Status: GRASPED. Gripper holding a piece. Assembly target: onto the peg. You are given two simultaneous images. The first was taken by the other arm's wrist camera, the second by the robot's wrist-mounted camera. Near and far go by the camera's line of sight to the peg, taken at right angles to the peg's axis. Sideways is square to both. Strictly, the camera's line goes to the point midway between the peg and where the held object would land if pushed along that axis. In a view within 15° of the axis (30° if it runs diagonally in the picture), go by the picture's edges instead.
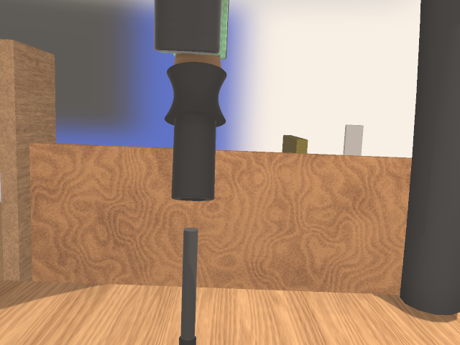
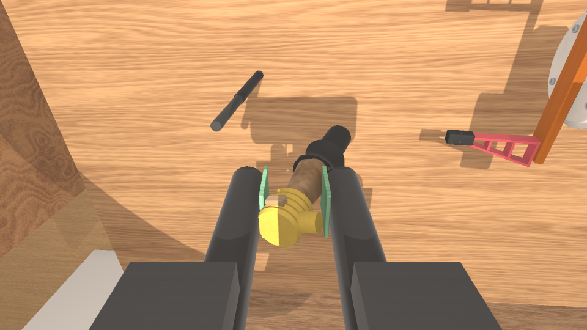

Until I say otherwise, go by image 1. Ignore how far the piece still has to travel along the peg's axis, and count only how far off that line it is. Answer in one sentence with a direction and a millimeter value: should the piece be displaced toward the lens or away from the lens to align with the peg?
It should be displaced 72 mm away from the lens.
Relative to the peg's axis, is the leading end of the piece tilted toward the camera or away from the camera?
toward
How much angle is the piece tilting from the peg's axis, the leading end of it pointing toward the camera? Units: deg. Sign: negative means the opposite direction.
17
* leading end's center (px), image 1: [192, 199]
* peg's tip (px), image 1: [190, 229]
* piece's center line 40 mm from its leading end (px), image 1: [197, 63]
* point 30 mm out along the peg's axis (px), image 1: [192, 164]
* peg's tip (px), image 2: [215, 126]
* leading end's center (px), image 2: [339, 136]
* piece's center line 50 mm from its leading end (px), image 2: [300, 193]
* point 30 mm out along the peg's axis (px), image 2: [197, 148]
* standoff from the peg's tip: 29 mm
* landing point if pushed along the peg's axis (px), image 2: [337, 115]
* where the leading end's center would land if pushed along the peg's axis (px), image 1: [189, 298]
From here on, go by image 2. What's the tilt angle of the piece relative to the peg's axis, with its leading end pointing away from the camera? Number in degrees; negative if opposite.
-9
